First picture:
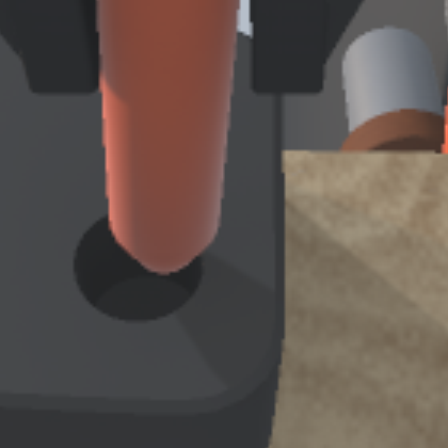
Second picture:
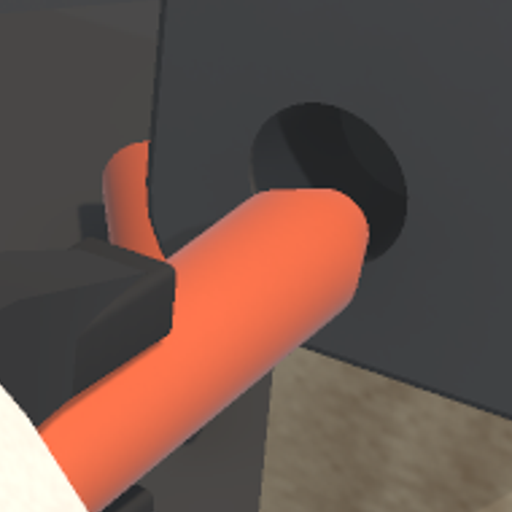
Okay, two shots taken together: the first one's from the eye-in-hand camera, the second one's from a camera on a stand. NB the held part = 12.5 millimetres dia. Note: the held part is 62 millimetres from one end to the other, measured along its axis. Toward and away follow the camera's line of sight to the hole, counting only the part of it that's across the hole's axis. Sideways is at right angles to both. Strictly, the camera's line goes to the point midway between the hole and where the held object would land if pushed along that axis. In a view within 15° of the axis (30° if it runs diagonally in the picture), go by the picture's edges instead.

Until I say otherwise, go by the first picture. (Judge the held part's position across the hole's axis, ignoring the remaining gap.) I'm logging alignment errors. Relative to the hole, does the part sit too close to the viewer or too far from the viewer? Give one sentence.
It sits too far from the viewer.
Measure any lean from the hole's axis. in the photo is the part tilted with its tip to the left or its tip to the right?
left
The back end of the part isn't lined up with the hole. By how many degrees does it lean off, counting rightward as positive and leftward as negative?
+2.5°
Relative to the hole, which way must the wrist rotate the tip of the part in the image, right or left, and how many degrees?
Right, 2.5 degrees
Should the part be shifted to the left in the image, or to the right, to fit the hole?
It should be shifted to the left.
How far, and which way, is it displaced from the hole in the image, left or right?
3.2 mm right
